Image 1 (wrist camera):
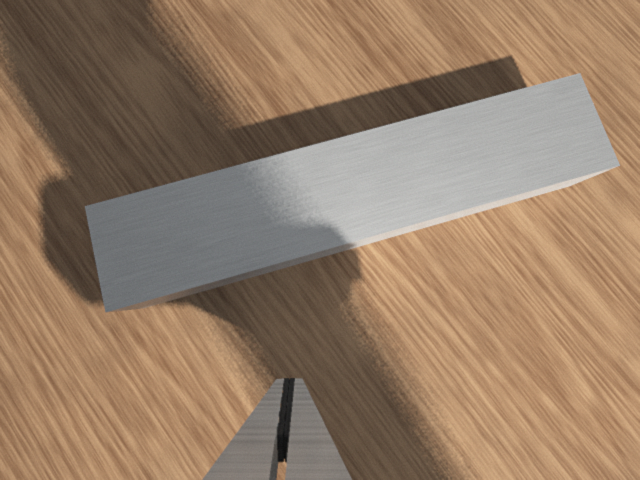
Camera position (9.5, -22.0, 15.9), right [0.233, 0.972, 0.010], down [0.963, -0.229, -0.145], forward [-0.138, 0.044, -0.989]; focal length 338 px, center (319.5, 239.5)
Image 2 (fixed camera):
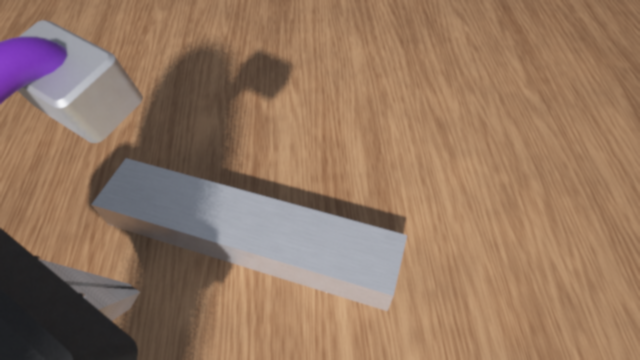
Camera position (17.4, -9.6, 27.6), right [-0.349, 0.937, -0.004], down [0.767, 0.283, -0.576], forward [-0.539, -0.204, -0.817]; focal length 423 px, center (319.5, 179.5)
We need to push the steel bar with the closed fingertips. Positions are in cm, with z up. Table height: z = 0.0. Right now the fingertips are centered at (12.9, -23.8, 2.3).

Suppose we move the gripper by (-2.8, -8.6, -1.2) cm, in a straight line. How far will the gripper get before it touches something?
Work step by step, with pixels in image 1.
Path of the gripper's tip: (290, 389) to (76, 364)
Height above the table: 2.3 cm to 1.2 cm
Nothing is in the way.
Answer: All the way

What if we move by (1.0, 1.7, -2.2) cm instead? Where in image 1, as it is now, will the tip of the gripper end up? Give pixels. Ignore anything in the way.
(335, 387)

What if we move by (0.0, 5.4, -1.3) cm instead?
(415, 349)

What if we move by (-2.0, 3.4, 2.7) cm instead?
(375, 322)

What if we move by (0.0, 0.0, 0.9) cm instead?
(288, 396)
